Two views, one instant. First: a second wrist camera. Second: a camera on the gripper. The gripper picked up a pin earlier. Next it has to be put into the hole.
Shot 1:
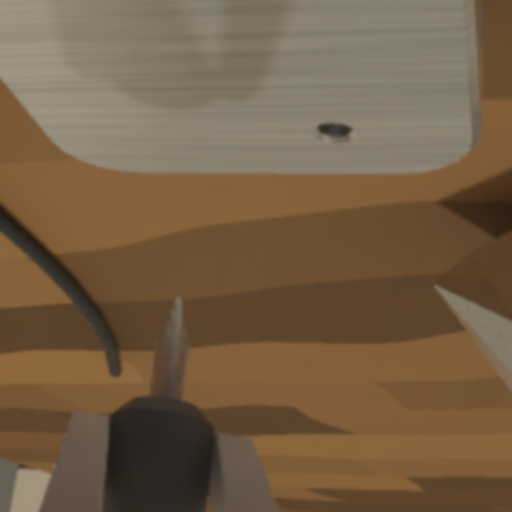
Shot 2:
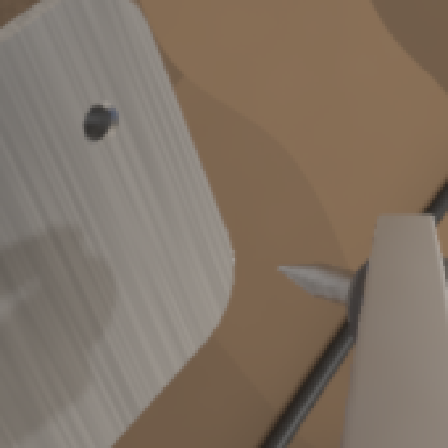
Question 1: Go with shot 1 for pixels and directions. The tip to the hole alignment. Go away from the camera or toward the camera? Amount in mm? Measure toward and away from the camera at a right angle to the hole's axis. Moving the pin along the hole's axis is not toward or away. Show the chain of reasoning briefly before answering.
Shot 1: tip at [178, 297], hole at [334, 133]
Shot 2: tip at [280, 267], hole at [101, 123]
Let g be the gap along the axis, d the offset away from shot 1's camera, and s the offset to the right in shot 1
s ≈ -16.9 mm
In shot 1 it looks 21.4 mm out along the axis: 0.89 g + 0.45 d + 0.03 s = 21.4
In shot 2 it looks 12.2 mm across the axis (down is positive): -0.51 d - 0.86 s = 12.2
Solving: g = 22.3 mm, d = 4.6 mm
So: Toward, 4.6 mm
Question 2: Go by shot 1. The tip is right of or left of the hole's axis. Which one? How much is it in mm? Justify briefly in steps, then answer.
Tip at [178, 297], hole at [334, 133]
Gap along the axis ≈ 22.3 mm
Pushed straight in, it lands at [200, 134]
Its miss has a component of 132.6 px left
Scale that way ≈ 7.85 px/mm
Offset = 132.6 / 7.85 = 16.9 mm
So: Left, 16.9 mm
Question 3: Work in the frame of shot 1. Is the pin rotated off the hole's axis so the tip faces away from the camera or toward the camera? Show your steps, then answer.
If it were straight, the pin would be seen about 73° from end-on
It's seen about 71° from end-on
Its rear end leans 73 - 71 = 2° toward the camera, so its tip points away from the camera
So: Away
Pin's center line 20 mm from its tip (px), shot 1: [157, 461]
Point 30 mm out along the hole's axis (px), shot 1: [315, 366]
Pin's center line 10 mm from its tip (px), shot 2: [345, 287]
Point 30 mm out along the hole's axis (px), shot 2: [290, 164]
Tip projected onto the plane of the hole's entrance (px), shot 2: [148, 230]
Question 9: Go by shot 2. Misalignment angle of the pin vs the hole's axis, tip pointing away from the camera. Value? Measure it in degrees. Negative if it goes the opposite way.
2
